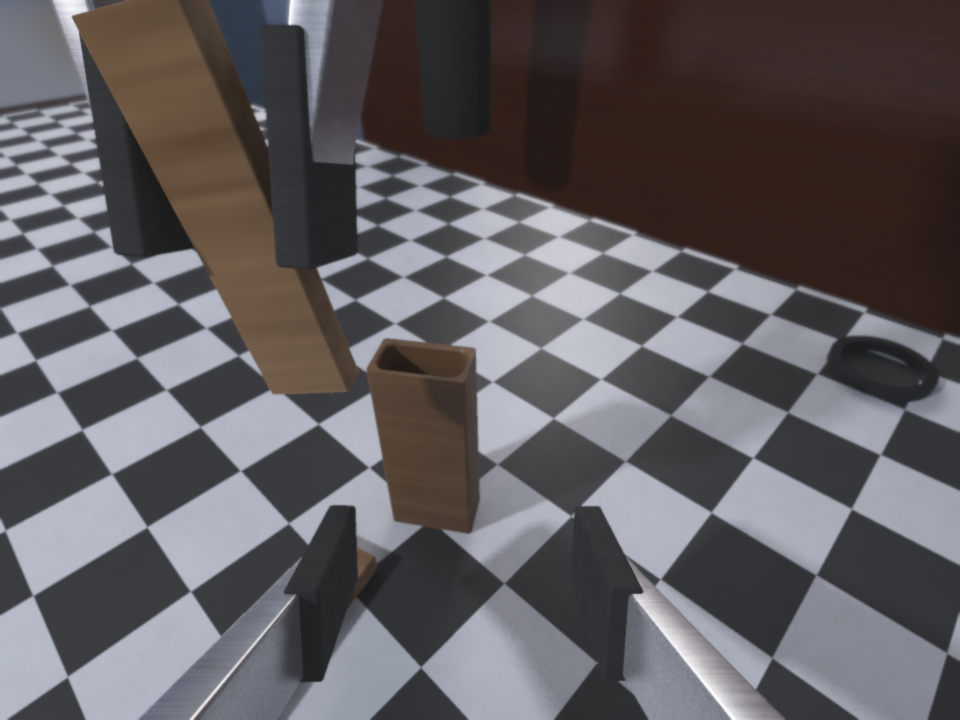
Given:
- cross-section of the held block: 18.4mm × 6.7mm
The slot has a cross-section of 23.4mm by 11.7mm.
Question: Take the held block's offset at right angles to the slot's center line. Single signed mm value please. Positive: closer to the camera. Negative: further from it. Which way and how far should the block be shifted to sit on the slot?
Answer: -22.5

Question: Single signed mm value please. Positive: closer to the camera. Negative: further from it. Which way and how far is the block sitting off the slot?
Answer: 22.5

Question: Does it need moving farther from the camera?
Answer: Yes.

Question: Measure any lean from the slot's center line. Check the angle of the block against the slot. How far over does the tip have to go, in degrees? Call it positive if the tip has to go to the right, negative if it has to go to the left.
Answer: -9°

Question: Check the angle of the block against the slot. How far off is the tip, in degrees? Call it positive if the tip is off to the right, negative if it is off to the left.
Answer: +9°

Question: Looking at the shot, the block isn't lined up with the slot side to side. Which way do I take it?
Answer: Right

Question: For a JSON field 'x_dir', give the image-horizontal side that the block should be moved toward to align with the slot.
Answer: right

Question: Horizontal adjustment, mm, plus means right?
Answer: 25.7 mm

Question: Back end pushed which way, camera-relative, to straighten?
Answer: Toward the camera.

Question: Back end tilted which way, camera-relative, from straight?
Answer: Away from the camera.
